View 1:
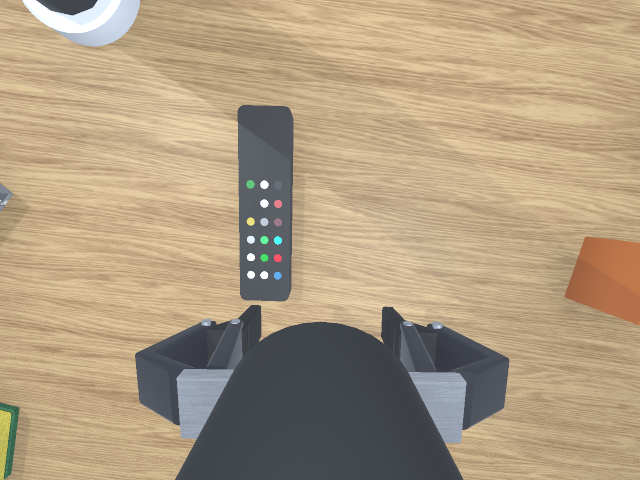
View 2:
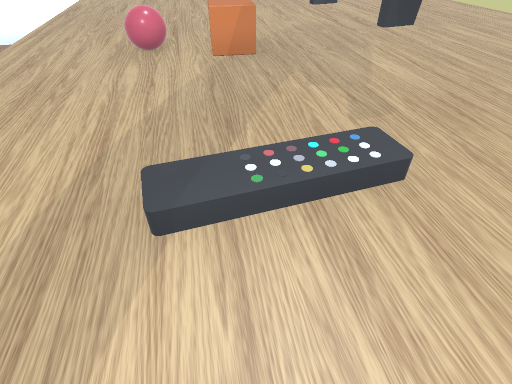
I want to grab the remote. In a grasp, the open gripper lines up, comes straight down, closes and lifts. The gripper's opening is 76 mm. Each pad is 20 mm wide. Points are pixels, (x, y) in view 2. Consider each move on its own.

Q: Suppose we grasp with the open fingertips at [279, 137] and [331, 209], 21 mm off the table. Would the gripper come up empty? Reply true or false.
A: true

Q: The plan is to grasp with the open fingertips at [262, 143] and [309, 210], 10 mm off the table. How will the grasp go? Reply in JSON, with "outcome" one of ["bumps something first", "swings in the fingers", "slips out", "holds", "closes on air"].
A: {"outcome": "holds"}

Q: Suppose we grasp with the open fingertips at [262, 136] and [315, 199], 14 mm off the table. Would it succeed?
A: Yes

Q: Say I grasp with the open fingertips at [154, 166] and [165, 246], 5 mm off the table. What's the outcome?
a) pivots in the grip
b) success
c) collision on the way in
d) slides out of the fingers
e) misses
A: b

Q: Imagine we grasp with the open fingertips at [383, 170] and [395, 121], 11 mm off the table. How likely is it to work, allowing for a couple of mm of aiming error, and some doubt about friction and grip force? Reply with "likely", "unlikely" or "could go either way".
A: unlikely

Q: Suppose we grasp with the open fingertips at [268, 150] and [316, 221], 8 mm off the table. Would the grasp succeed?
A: Yes

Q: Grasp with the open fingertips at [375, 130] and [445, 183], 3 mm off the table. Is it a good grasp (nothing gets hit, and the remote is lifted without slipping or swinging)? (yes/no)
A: no

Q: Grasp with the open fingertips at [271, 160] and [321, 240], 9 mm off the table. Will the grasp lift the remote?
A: No.

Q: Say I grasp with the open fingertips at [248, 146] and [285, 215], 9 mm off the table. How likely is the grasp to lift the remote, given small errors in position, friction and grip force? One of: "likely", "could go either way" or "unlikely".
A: likely
